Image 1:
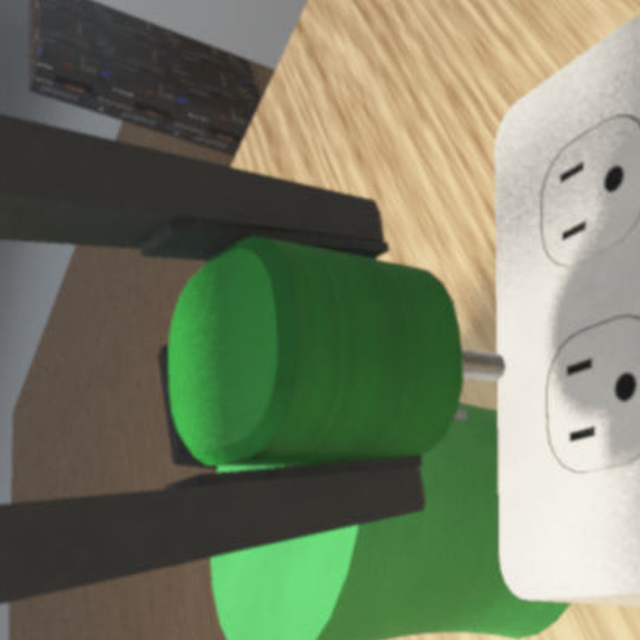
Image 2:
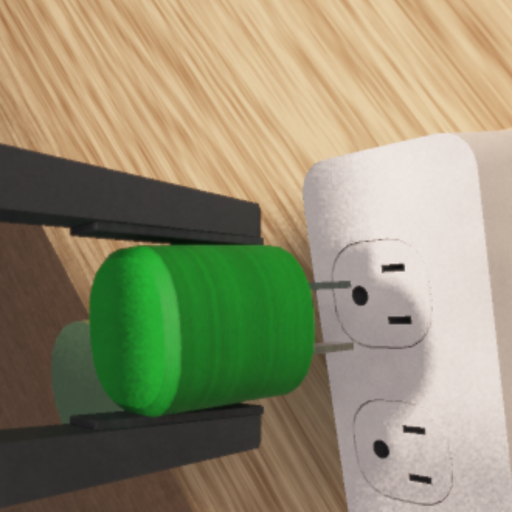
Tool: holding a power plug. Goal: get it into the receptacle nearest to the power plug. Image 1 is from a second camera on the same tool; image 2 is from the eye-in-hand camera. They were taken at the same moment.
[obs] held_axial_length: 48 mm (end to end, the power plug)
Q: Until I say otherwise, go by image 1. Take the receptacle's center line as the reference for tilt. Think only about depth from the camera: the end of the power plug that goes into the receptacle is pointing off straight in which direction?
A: Away from the camera
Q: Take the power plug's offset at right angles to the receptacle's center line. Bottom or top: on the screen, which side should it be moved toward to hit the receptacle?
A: top
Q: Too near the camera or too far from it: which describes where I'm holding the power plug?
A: Too far from it.
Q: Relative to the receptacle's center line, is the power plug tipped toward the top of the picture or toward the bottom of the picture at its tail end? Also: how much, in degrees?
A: 5° down
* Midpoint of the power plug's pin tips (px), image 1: (471, 375)
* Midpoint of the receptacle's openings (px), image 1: (601, 394)
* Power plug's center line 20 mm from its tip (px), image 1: (379, 366)
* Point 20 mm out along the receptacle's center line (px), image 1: (514, 374)
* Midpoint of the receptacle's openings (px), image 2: (379, 294)
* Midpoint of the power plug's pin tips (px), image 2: (326, 315)
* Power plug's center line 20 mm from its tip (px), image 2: (251, 321)
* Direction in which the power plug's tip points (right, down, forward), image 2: [0.79, -0.07, 0.60]
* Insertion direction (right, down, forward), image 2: [0.70, -0.21, 0.68]
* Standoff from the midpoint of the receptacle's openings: 25.3 mm
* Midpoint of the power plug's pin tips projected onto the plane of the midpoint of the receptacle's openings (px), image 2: (394, 294)
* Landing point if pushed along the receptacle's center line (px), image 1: (582, 399)
